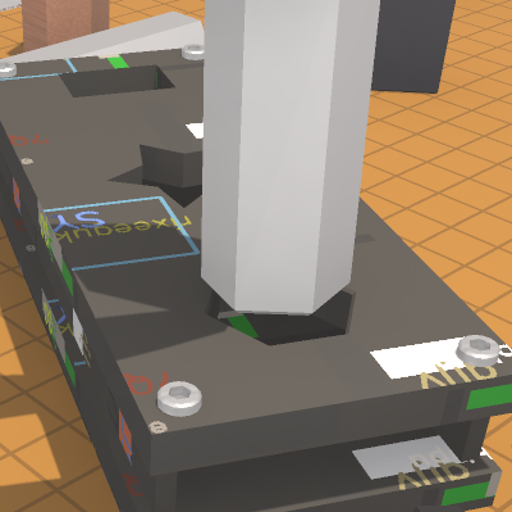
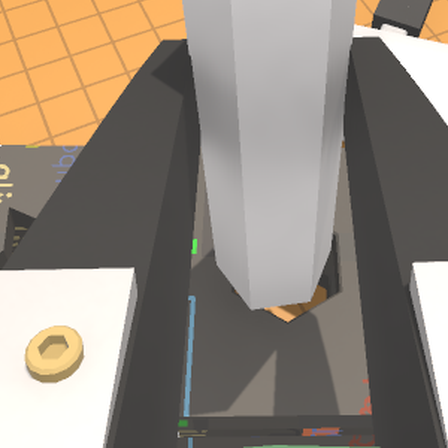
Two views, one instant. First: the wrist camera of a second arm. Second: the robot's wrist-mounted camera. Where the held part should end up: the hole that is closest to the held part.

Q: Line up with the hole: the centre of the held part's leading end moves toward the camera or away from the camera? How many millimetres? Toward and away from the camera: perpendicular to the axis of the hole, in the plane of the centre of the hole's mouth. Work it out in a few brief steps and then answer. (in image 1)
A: Image 1: bottom at (274, 285), hole at (281, 302)
Image 2: bottom at (274, 259), hole at (286, 261)
Let g be the gap along the axis, d the offset away from image 1's camera, and s the offset to the right in image 1
s ≈ -1.3 mm
In image 1 it looks 2.4 mm out along the axis: 0.86 g + 0.51 d = 2.4
In image 2 it looks -2.4 mm across the axis (right is positive): -0.95 d + 0.32 s = -2.4
Solving: g = 1.6 mm, d = 2.1 mm
Final answer: 2.1 mm toward

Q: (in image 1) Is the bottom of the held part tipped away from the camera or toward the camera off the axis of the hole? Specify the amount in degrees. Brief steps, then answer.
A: Bottom at (274, 285)
30 mm back along its center line: (286, 86)
If it were straight, that would be at (296, 89)
The difference has a component of 2.0 px away from the camera
At about 2.72 px/mm, that's 2.0 / 2.72 = 0.7 mm
Its top leans asin(0.7 / 30) = 1° that way, so its bottom points toward the camera
Final answer: 1° toward

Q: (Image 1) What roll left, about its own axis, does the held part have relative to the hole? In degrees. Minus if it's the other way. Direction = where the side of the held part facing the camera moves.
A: +23

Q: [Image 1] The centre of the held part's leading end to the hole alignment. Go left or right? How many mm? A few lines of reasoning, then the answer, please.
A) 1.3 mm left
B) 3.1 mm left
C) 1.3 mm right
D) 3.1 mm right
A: Bottom at (274, 285), hole at (281, 302)
Gap along the axis ≈ 1.6 mm
Pushed straight in, it lands at (273, 294)
Its miss has a component of 8.5 px left
Scale that way ≈ 6.62 px/mm
Offset = 8.5 / 6.62 = 1.3 mm
Final answer: C

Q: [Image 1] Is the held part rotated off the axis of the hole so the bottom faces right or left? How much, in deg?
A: 3° right

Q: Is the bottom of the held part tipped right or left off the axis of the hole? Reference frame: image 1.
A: right
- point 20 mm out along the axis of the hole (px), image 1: (295, 177)
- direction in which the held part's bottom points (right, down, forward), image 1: [0.04, 0.79, 0.61]
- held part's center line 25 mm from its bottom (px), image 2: (273, 194)
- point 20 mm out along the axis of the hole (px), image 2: (291, 209)
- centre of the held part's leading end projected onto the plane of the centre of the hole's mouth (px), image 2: (273, 262)
